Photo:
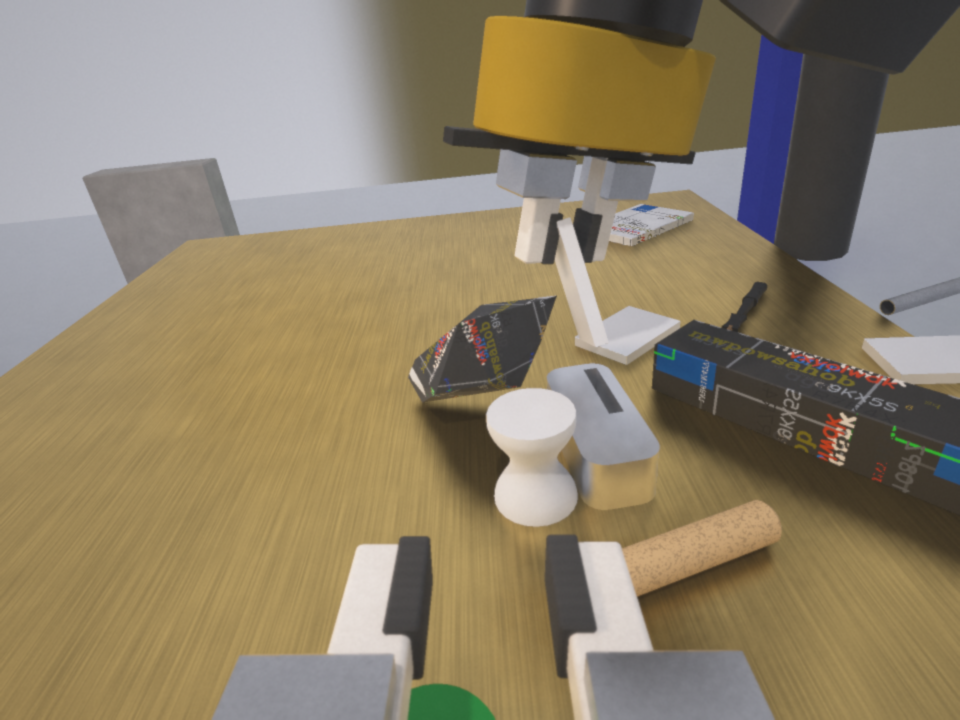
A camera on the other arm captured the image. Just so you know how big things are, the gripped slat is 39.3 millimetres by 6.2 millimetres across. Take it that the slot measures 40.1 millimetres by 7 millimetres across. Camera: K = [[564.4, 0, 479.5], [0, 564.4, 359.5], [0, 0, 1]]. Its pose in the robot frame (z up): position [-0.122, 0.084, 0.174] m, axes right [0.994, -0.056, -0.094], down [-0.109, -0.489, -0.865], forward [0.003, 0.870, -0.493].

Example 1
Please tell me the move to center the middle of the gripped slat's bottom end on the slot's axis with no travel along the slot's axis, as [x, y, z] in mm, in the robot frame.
[1.5, -13.3, 0.0]
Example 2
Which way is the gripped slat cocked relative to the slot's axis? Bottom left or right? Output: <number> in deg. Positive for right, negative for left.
17
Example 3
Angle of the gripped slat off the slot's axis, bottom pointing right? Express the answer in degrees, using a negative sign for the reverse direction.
17
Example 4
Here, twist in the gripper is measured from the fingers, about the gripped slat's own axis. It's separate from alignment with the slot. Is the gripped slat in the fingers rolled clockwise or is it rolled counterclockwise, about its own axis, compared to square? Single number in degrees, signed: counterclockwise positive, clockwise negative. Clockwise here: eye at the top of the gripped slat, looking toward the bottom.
-29
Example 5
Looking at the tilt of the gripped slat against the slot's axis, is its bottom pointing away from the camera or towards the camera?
Towards
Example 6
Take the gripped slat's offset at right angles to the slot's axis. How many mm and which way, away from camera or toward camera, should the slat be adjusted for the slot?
13 mm toward the camera.
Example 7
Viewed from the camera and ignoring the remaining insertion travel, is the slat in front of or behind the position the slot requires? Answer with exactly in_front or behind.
behind
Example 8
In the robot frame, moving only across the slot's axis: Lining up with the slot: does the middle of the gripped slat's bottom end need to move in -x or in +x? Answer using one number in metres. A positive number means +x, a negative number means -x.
0.002
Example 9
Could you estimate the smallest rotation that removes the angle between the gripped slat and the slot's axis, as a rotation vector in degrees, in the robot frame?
[21, 13, 0]
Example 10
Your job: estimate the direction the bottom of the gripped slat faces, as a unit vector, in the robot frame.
[0.21, -0.36, -0.91]
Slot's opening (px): (602, 389)
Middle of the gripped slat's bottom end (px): (593, 340)
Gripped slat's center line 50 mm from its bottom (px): (562, 241)
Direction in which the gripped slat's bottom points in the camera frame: [0.32, 0.94, 0.13]
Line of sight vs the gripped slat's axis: 81°
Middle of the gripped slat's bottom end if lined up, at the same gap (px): (603, 353)
